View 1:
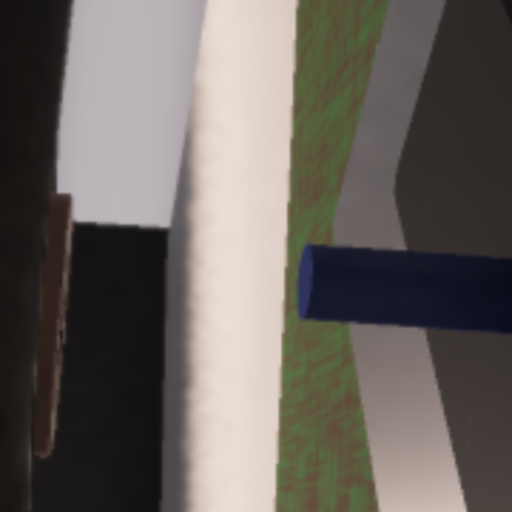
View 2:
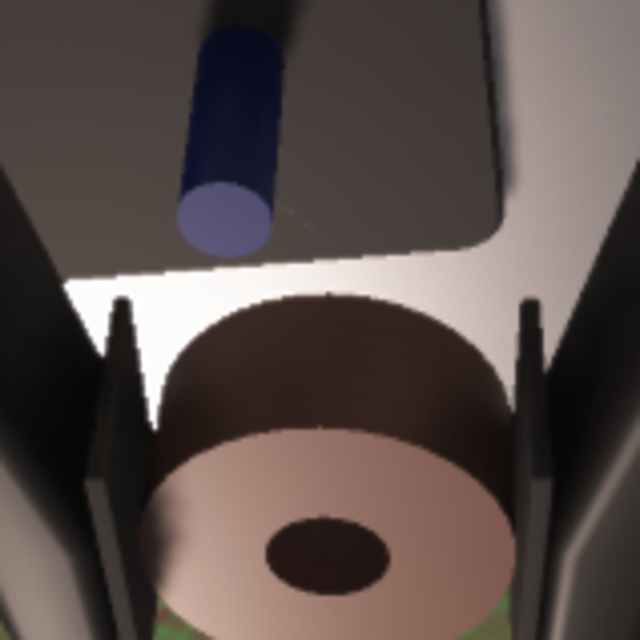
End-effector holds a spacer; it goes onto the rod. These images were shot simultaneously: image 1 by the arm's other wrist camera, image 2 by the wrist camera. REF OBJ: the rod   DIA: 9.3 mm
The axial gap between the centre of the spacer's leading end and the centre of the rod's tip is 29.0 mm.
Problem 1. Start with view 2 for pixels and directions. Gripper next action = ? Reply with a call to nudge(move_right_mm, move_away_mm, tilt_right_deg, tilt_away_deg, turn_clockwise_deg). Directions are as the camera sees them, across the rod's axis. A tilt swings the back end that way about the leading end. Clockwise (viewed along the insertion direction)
nudge(-11.3, 3.9, 1, 0, 0)
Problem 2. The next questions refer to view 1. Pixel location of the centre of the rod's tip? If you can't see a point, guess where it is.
(304, 281)
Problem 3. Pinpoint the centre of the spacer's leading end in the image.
(61, 325)
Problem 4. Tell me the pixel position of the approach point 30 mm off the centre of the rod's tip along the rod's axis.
(59, 264)
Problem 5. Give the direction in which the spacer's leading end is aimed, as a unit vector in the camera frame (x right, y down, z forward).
[1.00, 0.09, -0.03]
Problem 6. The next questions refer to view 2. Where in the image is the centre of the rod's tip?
(224, 220)
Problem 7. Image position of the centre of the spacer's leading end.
(336, 422)
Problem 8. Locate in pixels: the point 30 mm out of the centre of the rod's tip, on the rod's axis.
(200, 451)
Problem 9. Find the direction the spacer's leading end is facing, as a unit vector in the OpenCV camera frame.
[0.00, -0.78, 0.63]
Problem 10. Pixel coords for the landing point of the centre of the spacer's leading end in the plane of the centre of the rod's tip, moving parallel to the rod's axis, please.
(344, 200)
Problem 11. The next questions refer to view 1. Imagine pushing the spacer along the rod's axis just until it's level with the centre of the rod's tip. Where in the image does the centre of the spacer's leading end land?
(315, 343)
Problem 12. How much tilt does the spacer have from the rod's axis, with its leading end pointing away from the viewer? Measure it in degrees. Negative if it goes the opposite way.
-1
